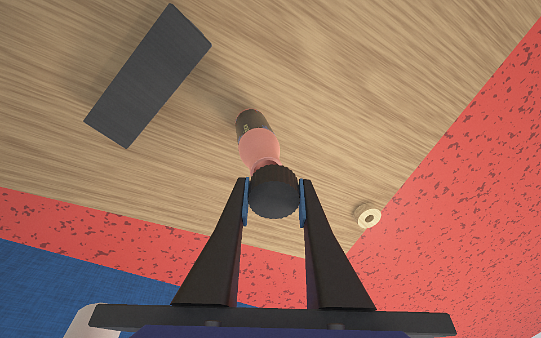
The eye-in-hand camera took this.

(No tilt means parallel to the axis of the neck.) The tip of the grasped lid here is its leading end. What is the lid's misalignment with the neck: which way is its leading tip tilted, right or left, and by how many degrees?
Right, 12 degrees
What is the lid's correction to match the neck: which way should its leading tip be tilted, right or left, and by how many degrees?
Left, 12 degrees
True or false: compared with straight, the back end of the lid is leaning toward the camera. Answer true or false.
false
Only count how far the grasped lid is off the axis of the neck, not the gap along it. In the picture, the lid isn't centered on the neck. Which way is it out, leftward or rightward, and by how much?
Rightward, 1 mm
